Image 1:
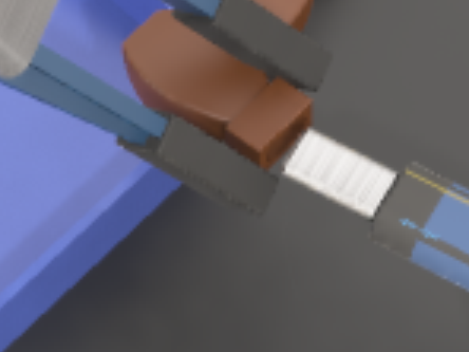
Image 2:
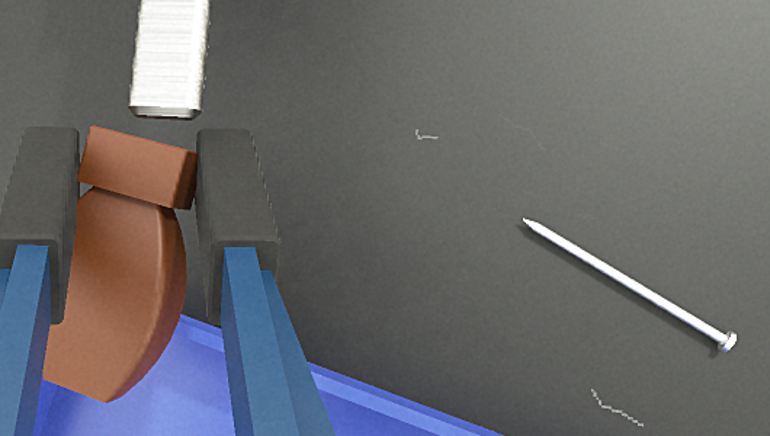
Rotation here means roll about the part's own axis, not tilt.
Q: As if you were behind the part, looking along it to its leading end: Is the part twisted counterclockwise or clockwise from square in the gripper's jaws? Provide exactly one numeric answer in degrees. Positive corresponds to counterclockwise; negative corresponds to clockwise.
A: 22

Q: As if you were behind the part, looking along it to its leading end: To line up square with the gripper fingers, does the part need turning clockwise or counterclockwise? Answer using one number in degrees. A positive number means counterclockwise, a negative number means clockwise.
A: -22

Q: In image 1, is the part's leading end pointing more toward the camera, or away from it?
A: Toward

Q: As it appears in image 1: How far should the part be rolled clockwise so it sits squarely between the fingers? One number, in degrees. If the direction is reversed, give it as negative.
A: -22

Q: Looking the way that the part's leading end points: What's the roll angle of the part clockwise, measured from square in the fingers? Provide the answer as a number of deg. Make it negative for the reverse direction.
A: -22
